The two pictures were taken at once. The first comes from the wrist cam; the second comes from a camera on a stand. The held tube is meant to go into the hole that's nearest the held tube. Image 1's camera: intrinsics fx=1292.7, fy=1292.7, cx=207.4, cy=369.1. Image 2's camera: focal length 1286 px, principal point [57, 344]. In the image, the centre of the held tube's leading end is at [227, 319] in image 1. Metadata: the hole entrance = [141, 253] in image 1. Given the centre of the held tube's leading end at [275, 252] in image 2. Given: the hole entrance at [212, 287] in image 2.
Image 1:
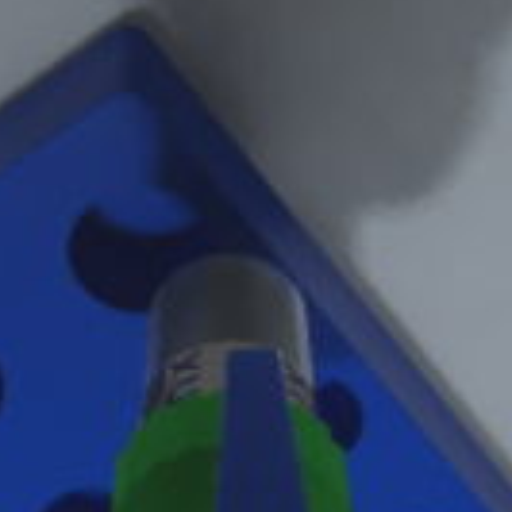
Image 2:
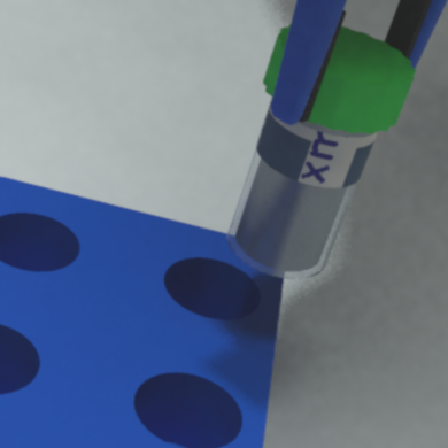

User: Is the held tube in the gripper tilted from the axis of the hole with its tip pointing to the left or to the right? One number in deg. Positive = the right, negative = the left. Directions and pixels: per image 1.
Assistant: 1
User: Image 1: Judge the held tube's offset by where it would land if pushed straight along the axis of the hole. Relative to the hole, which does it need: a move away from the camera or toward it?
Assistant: away
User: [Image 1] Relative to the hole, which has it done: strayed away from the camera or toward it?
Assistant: toward
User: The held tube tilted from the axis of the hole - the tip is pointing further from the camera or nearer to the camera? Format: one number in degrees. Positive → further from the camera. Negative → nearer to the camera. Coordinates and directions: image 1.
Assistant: 4
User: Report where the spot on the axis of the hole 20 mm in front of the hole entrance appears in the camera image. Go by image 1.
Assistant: [140, 321]
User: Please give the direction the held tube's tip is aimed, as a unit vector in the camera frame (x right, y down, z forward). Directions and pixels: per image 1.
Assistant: [0.00, -0.56, 0.83]
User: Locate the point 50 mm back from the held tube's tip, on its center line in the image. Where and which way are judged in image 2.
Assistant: [342, 65]
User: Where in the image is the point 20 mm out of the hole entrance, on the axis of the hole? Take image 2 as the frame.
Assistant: [231, 225]
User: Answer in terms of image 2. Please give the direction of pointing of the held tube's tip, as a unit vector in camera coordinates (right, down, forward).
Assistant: [-0.20, 0.78, 0.59]
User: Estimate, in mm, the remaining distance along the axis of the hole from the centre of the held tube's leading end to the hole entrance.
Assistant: 20.8 mm
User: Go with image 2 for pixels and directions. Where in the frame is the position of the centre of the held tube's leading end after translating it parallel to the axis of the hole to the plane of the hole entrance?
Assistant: [253, 316]
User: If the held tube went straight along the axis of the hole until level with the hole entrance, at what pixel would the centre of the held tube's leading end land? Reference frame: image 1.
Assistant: [222, 248]
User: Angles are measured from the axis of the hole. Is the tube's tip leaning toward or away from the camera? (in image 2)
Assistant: It's leaning toward the camera.
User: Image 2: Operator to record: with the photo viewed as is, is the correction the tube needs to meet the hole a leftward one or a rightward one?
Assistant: Leftward
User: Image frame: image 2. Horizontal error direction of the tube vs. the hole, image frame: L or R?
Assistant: R
